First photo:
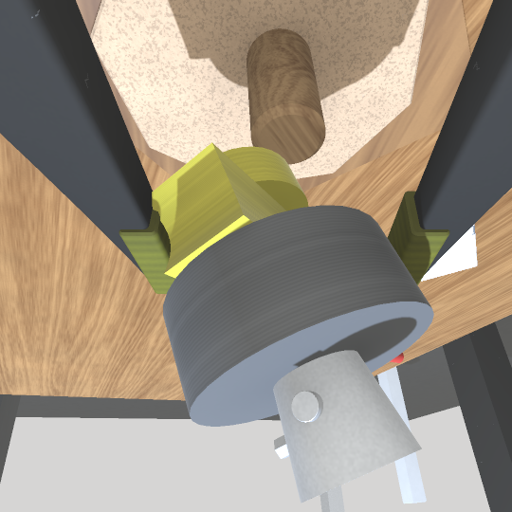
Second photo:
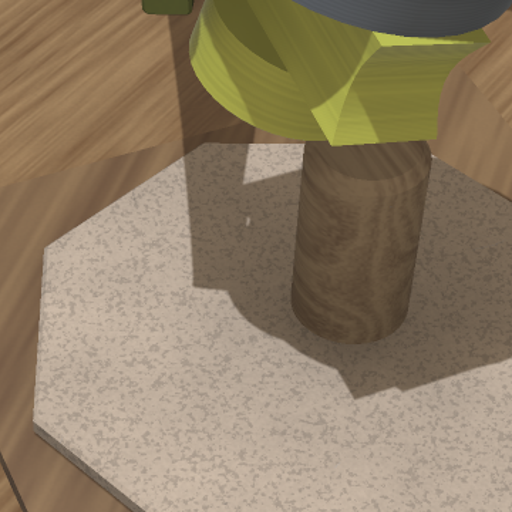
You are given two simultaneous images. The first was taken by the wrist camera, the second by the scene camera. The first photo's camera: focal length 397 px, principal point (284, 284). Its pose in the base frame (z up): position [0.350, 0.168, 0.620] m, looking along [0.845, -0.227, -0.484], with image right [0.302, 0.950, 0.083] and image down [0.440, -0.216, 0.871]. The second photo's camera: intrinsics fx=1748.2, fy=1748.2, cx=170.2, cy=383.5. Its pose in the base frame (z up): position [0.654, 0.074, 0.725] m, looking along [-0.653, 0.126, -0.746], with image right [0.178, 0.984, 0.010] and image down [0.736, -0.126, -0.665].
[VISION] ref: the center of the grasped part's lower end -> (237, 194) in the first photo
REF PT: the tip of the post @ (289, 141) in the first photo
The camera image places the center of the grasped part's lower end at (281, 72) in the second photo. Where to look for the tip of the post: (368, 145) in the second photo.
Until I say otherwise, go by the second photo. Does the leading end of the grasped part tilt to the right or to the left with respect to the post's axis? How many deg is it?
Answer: Left, 16.5 deg
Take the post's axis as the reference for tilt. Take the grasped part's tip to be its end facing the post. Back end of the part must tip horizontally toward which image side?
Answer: Left
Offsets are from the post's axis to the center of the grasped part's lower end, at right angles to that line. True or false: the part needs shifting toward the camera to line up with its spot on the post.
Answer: False
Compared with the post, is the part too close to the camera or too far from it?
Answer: Too close
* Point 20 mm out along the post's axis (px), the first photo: (295, 192)
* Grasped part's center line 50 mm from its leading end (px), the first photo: (307, 352)
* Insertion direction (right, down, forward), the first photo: [-0.08, -0.87, 0.48]
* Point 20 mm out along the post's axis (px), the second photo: (380, 52)
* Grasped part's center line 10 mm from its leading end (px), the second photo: (302, 26)
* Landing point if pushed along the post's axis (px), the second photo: (276, 148)
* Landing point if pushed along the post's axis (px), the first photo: (236, 152)
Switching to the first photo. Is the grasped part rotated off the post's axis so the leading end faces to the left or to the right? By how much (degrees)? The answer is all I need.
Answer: Left, 16.5 deg
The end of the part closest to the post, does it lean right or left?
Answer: It leans left.
